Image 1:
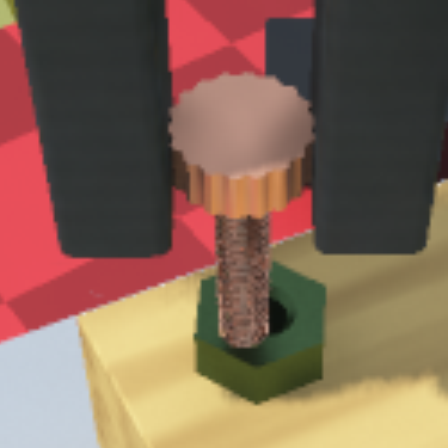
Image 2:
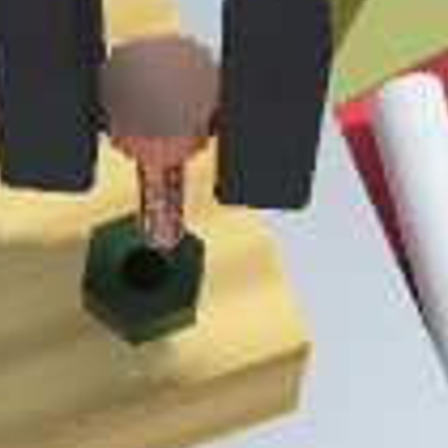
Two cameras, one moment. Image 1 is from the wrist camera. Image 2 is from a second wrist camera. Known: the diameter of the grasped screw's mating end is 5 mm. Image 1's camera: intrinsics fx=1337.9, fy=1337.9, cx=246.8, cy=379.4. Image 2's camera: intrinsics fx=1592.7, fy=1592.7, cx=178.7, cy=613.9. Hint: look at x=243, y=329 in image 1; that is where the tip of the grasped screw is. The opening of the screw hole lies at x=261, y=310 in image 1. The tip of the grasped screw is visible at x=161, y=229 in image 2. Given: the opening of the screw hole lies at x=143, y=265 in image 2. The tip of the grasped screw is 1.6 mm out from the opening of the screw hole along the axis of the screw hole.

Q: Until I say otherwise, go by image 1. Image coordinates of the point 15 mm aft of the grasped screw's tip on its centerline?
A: x=242, y=226
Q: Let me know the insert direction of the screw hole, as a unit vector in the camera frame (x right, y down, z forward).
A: [0.01, 0.61, 0.79]
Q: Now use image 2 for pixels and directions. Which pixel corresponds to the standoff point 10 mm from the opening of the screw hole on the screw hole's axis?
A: x=141, y=224
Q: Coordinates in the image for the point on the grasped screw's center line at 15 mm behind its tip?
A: x=160, y=155
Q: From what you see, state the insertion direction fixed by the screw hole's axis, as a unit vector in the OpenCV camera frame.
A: [0.00, 0.21, 0.98]
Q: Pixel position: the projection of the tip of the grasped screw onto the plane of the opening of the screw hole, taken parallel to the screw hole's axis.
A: x=162, y=235
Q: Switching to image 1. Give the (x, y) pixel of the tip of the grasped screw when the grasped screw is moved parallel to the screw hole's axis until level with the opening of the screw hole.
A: x=244, y=339
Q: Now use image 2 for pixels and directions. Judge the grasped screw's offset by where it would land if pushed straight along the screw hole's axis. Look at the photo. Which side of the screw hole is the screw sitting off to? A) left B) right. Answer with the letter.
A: B
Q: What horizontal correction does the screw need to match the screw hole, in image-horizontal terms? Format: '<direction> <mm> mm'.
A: left 2.2 mm
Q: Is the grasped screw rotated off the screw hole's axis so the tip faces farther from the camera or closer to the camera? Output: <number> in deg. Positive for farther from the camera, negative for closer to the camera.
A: -3
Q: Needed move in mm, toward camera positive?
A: 3.5 mm
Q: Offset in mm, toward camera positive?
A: -3.5 mm
